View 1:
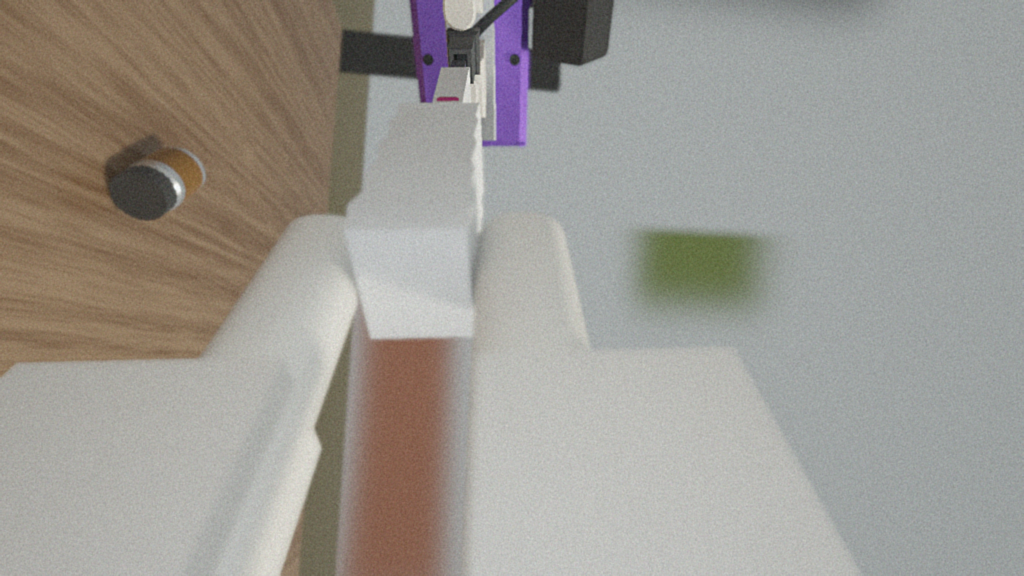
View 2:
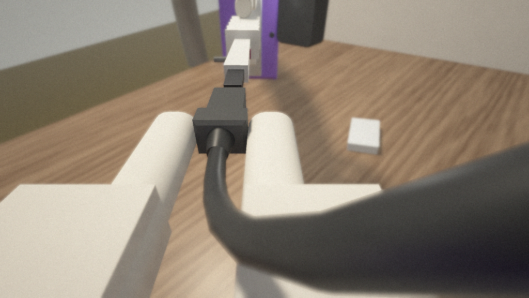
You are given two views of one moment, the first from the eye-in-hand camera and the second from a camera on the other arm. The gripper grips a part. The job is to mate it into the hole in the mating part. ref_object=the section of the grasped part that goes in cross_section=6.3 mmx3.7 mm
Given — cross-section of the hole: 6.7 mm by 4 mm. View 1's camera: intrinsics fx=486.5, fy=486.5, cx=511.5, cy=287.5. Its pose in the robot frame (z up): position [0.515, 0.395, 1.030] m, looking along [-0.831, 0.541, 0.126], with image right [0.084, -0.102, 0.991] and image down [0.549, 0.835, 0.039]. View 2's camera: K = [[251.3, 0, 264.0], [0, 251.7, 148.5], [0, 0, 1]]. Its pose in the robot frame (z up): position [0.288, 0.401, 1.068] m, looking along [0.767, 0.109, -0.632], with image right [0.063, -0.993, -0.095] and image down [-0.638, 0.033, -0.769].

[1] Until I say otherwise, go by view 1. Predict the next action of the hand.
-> It's lined up and straight, so push it straight in.

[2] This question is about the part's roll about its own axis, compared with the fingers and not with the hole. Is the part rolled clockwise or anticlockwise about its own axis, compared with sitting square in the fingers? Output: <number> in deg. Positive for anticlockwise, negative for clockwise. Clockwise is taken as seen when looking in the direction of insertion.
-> 0.0
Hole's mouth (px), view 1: [460, 66]
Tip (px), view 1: [459, 71]
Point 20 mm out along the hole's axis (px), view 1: [456, 85]
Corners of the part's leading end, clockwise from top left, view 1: [452, 59], [465, 59], [466, 83], [454, 83]
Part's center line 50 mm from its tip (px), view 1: [446, 136]
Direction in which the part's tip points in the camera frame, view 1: [-0.03, -0.61, 0.79]
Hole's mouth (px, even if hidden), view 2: [230, 97]
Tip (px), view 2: [232, 89]
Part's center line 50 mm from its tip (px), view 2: [241, 48]
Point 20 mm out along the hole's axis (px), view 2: [236, 75]
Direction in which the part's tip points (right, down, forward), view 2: [0.01, 0.60, -0.80]
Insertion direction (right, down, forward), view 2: [0.01, 0.60, -0.80]
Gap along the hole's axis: 6 mm
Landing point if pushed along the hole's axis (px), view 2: [230, 97]
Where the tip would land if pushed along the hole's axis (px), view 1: [460, 66]
